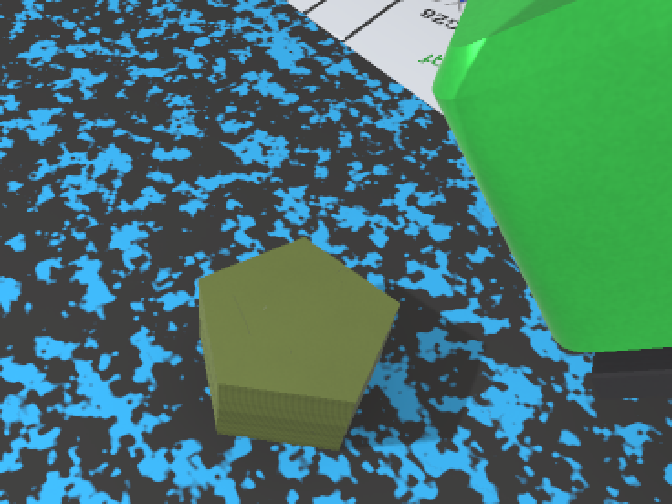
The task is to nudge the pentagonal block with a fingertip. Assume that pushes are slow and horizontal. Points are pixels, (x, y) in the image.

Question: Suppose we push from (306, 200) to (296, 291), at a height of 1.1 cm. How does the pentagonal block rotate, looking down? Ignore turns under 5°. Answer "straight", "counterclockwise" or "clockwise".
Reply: straight
